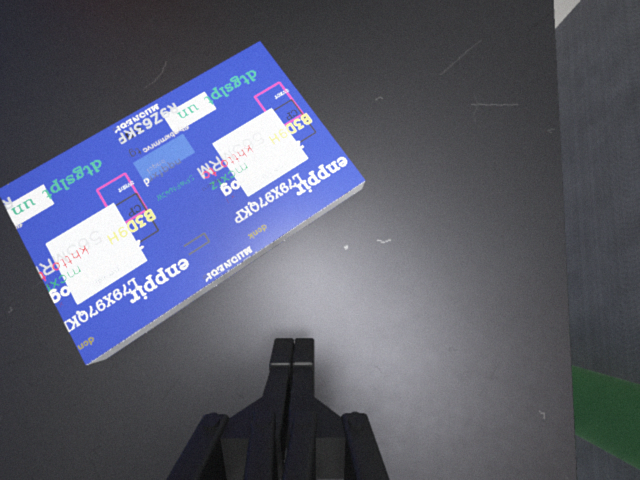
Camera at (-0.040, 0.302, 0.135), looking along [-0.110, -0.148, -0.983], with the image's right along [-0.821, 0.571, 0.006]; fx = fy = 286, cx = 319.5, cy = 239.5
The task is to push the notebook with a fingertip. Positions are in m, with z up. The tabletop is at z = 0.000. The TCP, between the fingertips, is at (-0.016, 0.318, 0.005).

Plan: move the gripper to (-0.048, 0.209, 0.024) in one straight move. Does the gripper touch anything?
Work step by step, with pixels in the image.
Path of the gripper's tip: (295, 357) to (210, 102)
Height above the table: 0.005 m to 0.024 m
After 0.046 m, a finger hits the notebook at (243, 260).
Answer: Yes

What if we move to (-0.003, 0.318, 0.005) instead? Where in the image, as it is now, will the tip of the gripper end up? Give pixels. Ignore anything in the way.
(269, 375)

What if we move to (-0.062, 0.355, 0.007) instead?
(433, 367)
